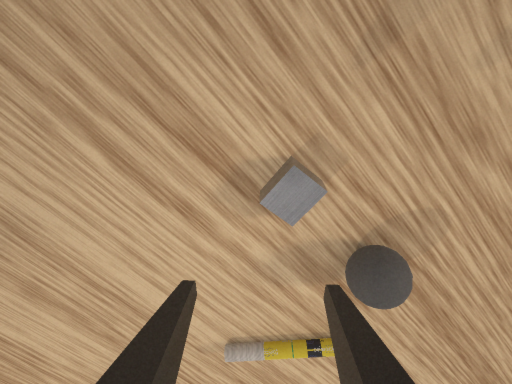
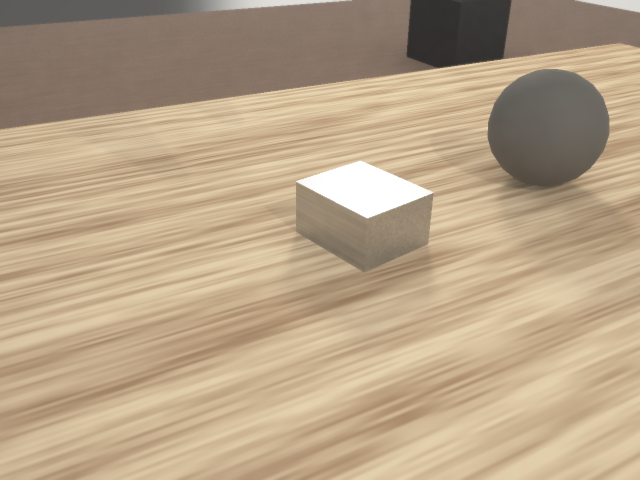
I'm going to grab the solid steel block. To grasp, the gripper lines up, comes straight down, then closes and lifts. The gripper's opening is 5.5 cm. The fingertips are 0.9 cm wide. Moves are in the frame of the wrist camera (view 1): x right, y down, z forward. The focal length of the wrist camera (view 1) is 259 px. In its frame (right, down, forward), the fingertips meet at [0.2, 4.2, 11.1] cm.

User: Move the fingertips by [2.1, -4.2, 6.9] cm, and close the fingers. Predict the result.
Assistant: It's held firmly, and lifts cleanly.

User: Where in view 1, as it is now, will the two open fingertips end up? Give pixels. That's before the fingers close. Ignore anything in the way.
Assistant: [249, 190] and [328, 192]

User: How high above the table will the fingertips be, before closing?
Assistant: 1.3 cm

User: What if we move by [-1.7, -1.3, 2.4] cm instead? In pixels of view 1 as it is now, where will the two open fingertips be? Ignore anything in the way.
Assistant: [173, 245] and [279, 247]

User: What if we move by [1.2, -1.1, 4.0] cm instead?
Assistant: [232, 243] and [327, 246]

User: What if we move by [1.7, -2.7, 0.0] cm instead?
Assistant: [235, 224] and [364, 227]

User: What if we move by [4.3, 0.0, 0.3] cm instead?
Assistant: [295, 284] and [421, 288]

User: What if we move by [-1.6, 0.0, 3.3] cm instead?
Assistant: [181, 265] and [279, 267]

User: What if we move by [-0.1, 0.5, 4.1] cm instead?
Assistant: [210, 269] and [304, 272]

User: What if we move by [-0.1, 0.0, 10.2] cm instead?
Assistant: [223, 241] and [289, 243]

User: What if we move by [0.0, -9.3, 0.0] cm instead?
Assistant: [196, 70] and [324, 72]
